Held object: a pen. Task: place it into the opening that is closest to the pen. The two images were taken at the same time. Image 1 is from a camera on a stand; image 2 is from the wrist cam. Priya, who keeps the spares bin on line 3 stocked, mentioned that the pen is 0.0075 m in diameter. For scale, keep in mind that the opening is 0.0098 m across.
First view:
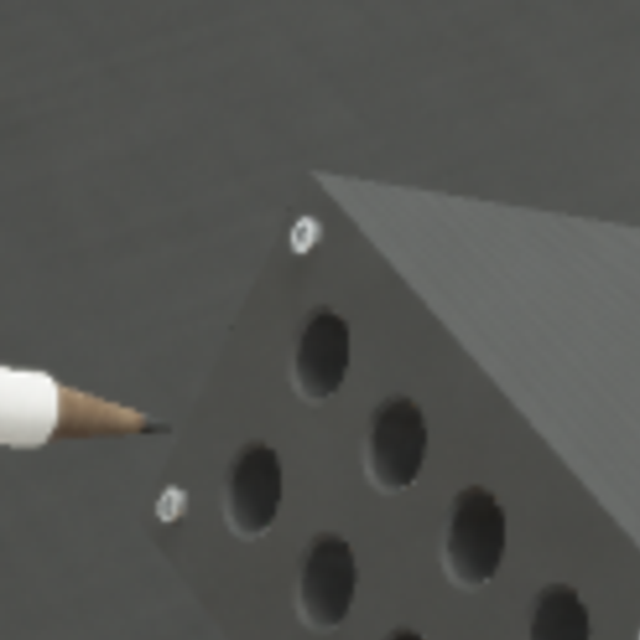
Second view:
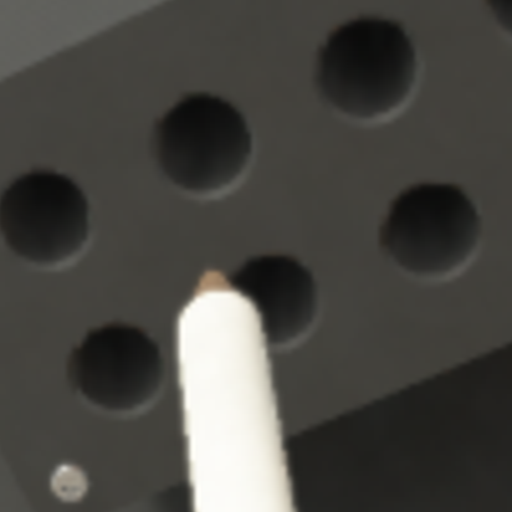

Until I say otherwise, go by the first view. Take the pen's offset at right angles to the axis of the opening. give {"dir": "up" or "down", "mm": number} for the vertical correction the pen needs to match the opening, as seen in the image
{"dir": "up", "mm": 1}
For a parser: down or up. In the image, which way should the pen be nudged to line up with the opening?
up
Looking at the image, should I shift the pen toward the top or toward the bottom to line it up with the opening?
Shift it toward the top of the image.
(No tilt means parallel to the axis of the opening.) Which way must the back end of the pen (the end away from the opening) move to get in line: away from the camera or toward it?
Away from the camera
